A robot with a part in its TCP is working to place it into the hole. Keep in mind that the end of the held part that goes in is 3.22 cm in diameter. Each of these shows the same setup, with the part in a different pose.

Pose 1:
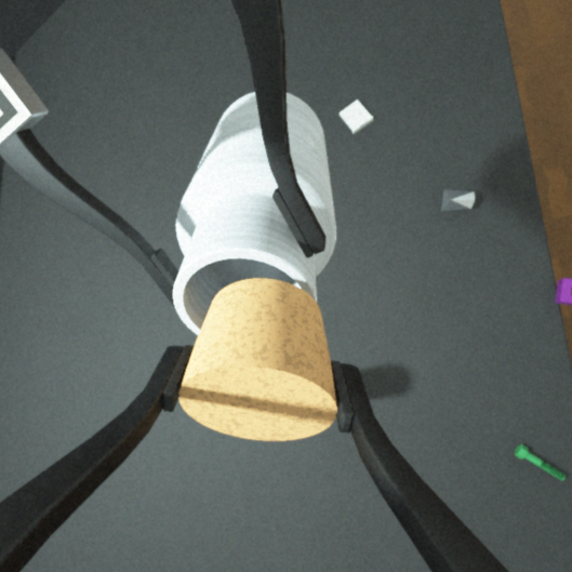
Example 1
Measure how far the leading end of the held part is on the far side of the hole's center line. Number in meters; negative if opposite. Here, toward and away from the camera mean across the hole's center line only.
0.0012
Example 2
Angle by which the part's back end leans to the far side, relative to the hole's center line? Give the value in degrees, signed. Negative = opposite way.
5
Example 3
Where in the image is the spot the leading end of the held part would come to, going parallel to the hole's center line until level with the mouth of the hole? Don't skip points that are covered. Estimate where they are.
(265, 313)

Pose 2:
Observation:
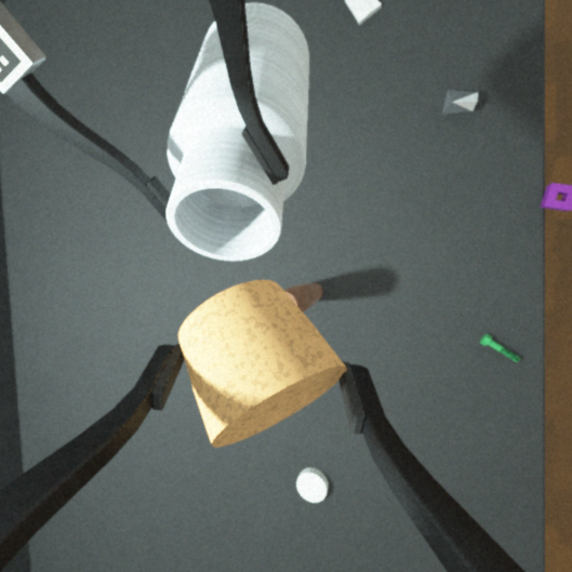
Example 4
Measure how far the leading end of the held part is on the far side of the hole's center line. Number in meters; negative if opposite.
-0.0088
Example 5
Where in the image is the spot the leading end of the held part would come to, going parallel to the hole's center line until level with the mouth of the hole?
(248, 211)

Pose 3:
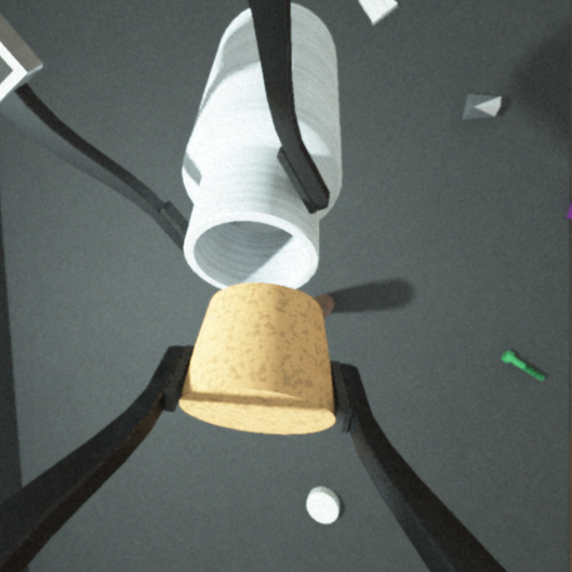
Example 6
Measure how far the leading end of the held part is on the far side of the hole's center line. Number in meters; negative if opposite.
0.0000
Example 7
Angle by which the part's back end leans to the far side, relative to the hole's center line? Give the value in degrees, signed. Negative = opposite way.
0
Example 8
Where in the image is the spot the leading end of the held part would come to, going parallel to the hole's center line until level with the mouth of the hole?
(270, 262)

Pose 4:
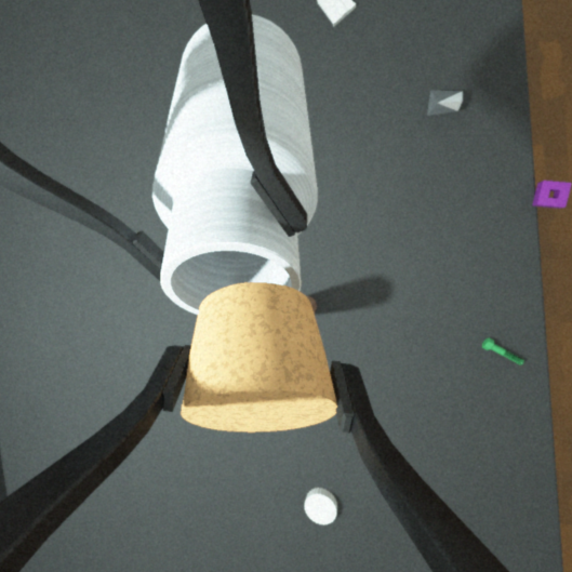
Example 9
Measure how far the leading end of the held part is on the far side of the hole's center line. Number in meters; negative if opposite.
-0.0010
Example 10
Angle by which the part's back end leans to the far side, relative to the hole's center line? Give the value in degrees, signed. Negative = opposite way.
0
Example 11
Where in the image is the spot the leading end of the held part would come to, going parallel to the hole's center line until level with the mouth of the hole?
(255, 286)

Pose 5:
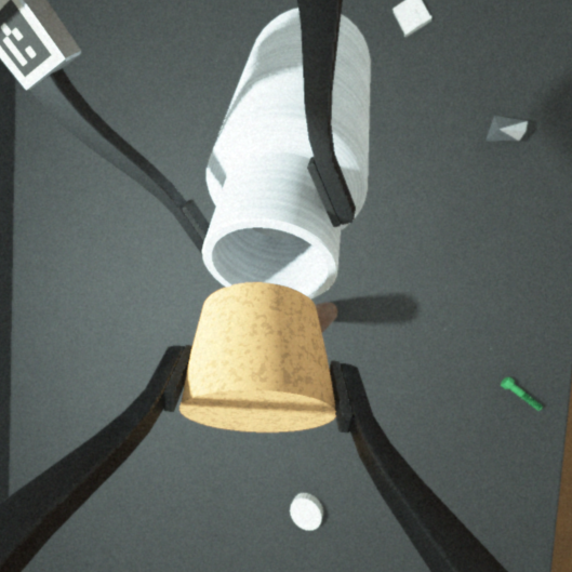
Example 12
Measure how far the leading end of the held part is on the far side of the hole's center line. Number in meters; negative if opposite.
-0.0002
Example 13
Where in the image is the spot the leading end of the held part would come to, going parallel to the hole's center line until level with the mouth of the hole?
(268, 267)

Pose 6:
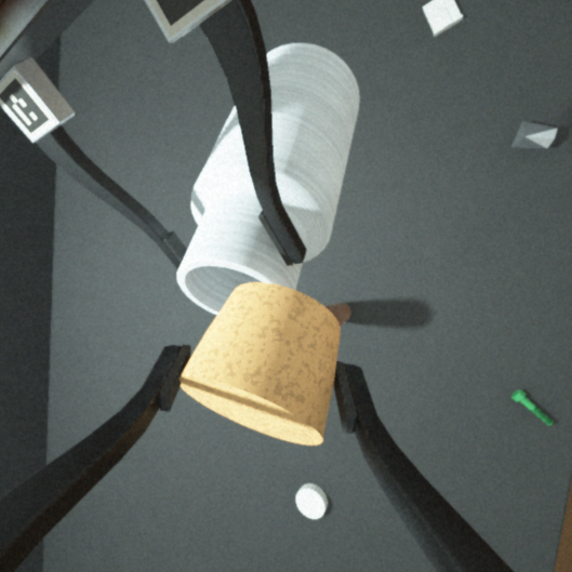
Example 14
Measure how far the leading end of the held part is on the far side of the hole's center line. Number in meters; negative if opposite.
-0.0211
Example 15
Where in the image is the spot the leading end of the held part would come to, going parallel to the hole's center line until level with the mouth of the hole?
(293, 279)

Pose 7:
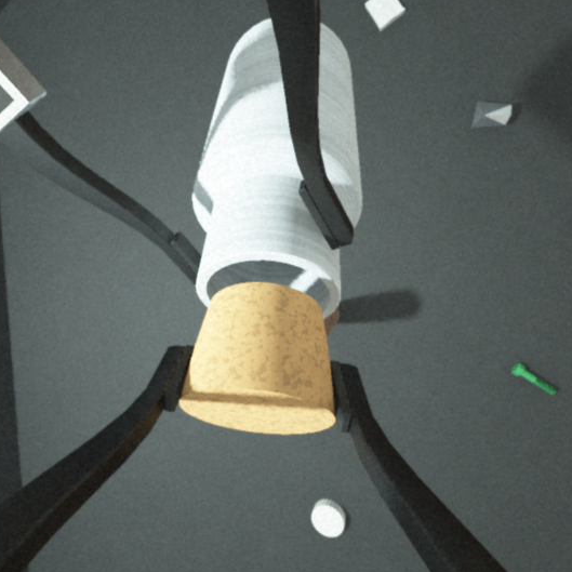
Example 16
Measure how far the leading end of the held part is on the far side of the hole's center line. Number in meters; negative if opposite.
0.0000
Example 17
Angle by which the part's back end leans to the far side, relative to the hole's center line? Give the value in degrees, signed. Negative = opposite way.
0
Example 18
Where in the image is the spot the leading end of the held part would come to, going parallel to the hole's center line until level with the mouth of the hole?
(267, 297)
